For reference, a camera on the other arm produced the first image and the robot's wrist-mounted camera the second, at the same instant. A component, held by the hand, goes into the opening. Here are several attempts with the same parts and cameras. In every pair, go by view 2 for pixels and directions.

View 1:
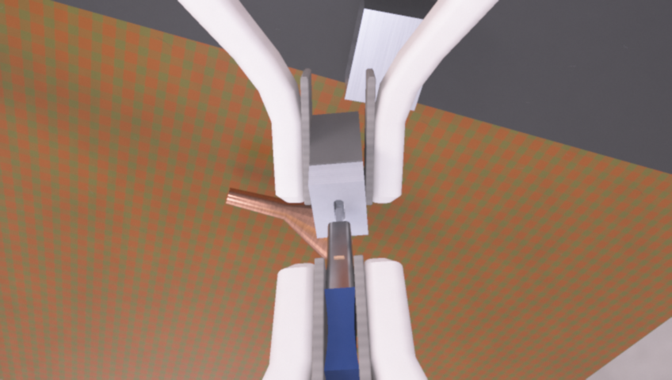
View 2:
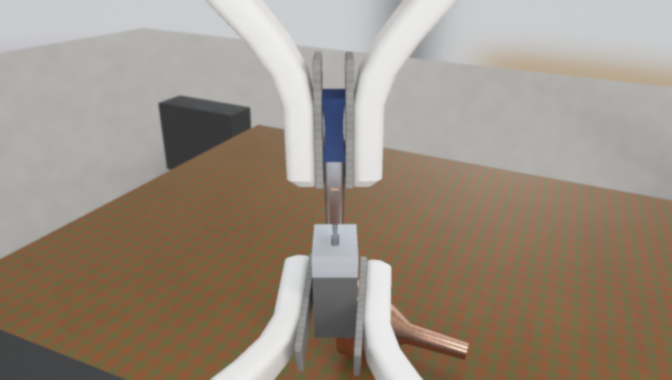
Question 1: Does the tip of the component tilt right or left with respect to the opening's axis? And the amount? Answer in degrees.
0.0°

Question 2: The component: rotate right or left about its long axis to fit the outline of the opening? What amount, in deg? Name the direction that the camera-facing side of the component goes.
0.0°
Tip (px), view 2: x=335, y=235
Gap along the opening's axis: 1.1 mm

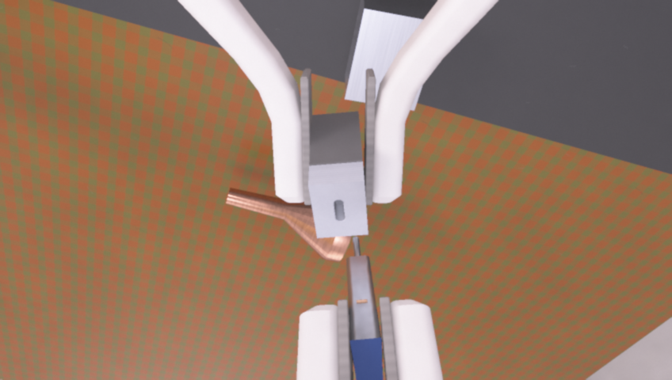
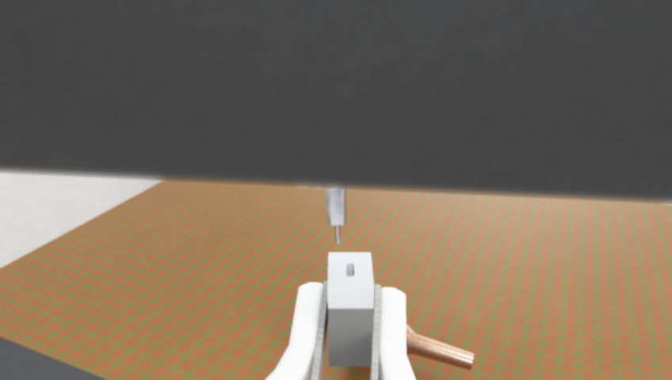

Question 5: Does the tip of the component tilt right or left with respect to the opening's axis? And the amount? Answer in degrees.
Right, 1.8°

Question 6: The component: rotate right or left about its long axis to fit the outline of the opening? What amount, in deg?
0.0°
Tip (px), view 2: x=338, y=239
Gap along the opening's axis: 7.4 mm

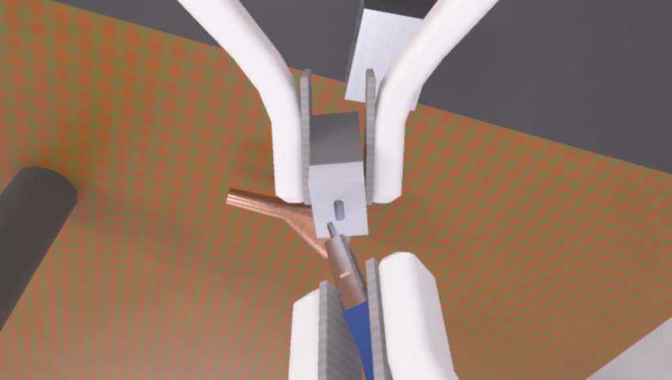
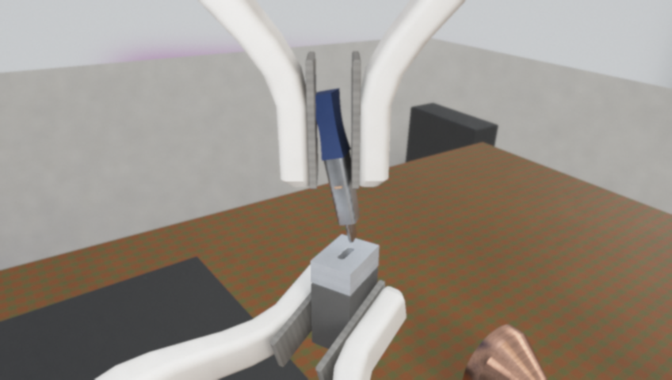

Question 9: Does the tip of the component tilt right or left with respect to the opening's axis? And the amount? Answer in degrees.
Right, 11.5°

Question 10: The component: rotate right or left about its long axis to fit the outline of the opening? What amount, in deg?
Left, 17.1°
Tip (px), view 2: x=353, y=238
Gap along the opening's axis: 3.8 mm

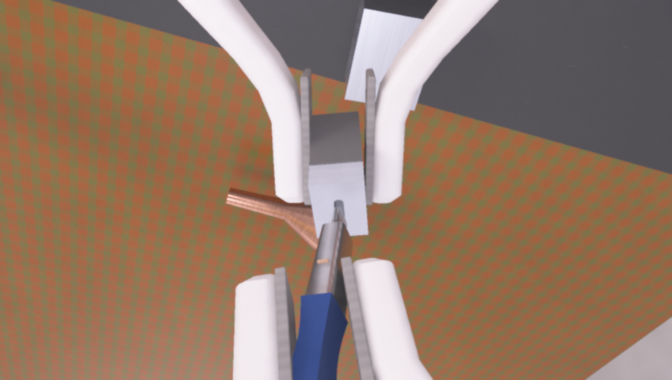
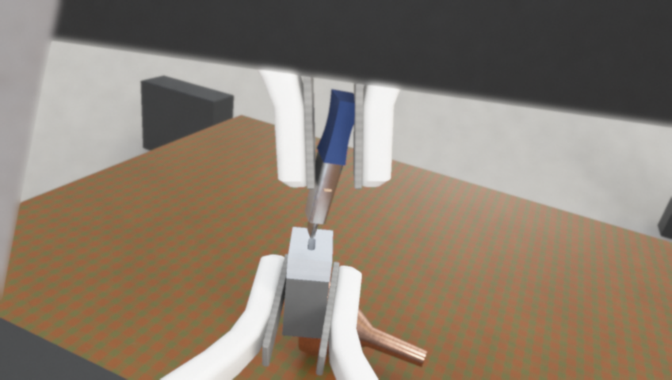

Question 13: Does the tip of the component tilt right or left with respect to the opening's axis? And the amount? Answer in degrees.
Left, 7.9°

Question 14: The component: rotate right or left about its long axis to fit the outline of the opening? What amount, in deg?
Left, 14.4°
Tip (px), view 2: x=310, y=233
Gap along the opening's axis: 5.2 mm

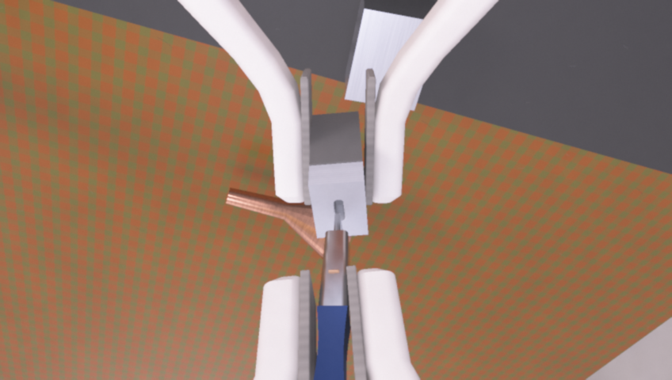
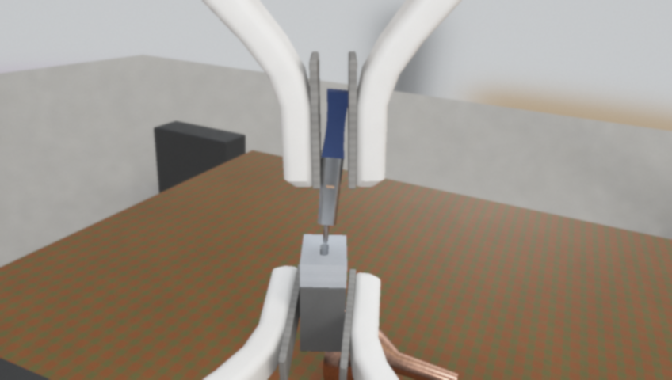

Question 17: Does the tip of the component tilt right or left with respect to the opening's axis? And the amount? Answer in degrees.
Left, 3.6°

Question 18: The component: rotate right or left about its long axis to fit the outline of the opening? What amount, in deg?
0.0°
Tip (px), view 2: x=325, y=239
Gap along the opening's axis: 2.4 mm
